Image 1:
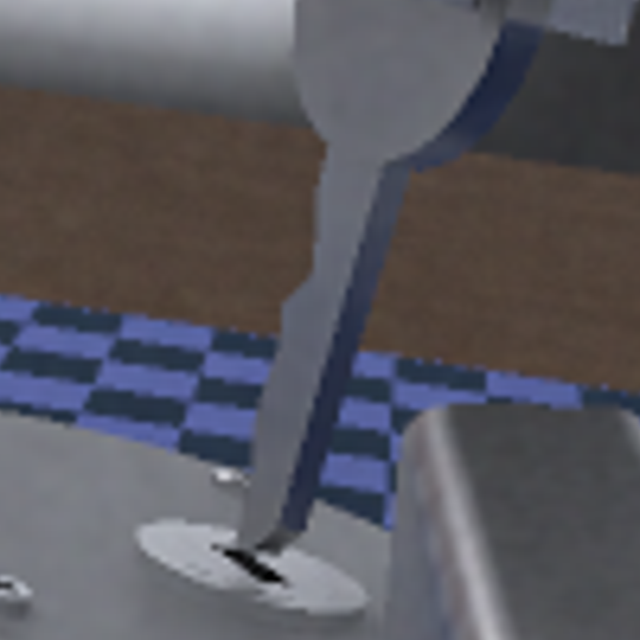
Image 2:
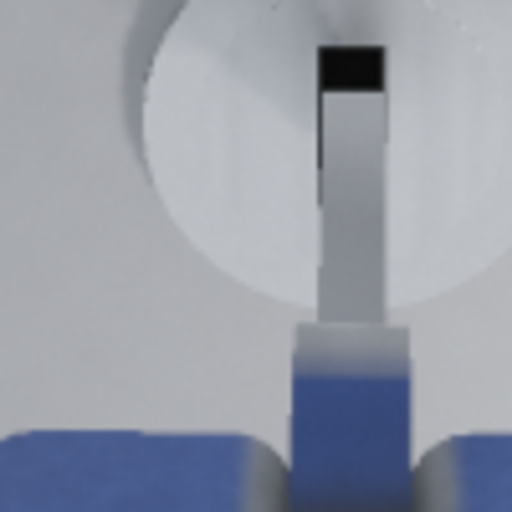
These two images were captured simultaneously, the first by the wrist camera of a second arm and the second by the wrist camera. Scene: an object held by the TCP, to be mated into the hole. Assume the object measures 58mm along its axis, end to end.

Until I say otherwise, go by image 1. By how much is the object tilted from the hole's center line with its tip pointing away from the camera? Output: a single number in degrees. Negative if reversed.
-0.1
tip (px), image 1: [255, 549]
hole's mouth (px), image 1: [251, 565]
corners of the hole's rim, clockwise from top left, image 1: [210, 545], [242, 549], [293, 586], [261, 582]
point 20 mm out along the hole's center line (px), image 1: [322, 321]
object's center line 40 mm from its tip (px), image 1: [400, 48]
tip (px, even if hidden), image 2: [353, 140]
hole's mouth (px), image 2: [351, 127]
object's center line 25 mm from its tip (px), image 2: [351, 430]
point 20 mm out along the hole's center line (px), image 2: [350, 346]
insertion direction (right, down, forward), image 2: [0.01, -0.50, 0.86]
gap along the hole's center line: 1.4 mm
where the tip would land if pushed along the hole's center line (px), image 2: [353, 127]
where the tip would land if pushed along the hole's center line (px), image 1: [250, 565]
